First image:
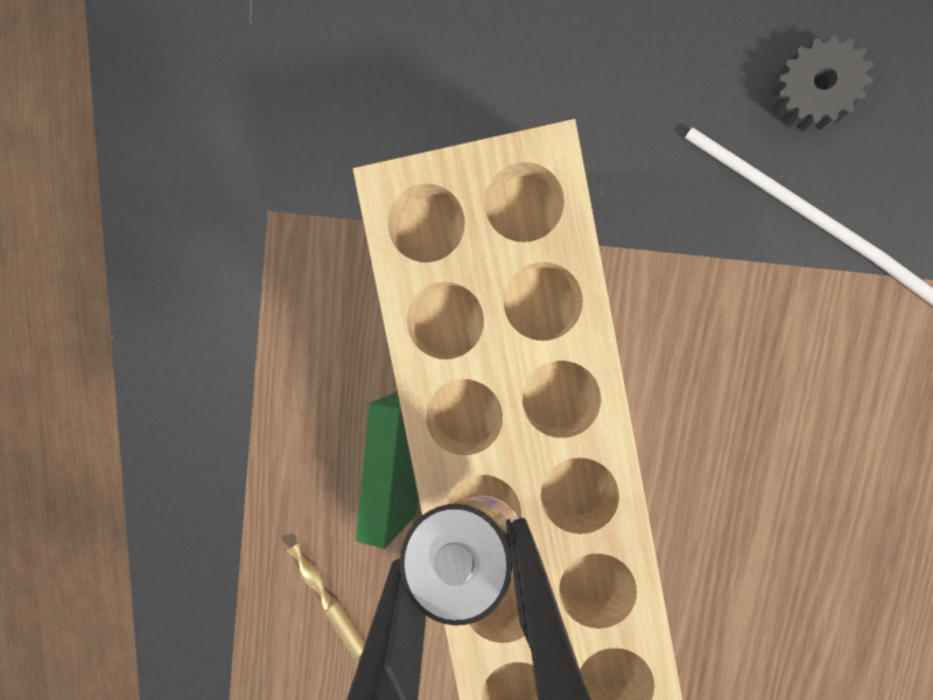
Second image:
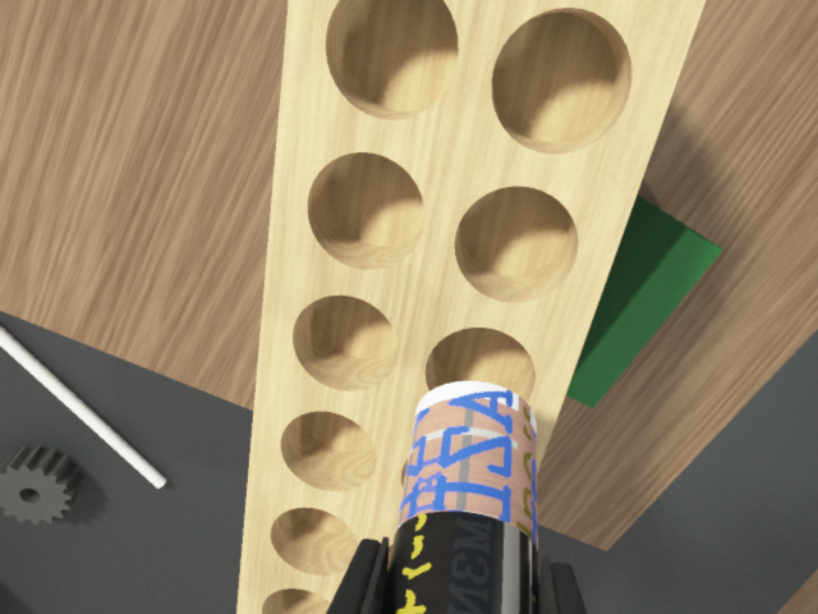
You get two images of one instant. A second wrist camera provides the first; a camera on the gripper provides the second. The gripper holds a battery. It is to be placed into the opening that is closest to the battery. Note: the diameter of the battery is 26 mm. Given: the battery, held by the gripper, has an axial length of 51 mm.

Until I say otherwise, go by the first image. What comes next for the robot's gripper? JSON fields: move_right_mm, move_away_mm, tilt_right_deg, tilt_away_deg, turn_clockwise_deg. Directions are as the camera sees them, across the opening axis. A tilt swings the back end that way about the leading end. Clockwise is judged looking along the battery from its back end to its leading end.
{"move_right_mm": -0.8, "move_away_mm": -0.8, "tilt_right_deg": 7, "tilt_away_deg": 16, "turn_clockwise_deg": 0}

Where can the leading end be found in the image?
[483, 538]

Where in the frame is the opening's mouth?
[482, 512]

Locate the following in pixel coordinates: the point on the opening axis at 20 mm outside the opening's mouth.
[480, 535]

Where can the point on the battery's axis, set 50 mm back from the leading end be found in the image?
[454, 563]

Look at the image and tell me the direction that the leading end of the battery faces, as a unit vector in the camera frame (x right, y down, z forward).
[0.16, 0.23, 0.96]

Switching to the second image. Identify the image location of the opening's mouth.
[479, 376]

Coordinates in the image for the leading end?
[475, 419]

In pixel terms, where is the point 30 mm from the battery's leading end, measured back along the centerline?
[464, 552]

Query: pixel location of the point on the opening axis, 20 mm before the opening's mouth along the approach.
[476, 422]

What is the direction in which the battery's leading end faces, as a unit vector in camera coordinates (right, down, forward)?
[0.15, -0.65, 0.74]

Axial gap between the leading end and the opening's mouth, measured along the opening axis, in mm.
20.4 mm

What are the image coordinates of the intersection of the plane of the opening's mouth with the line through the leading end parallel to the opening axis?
[478, 372]

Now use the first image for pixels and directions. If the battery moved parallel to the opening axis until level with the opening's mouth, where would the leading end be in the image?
[484, 514]

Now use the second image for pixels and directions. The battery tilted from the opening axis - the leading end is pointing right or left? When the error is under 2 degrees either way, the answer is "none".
none
